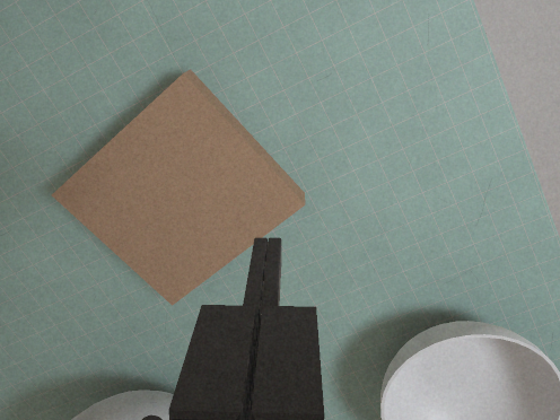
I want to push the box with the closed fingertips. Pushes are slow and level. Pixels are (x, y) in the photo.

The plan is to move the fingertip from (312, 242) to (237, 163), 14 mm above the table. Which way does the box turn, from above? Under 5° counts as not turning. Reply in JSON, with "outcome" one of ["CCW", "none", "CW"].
{"outcome": "CCW"}
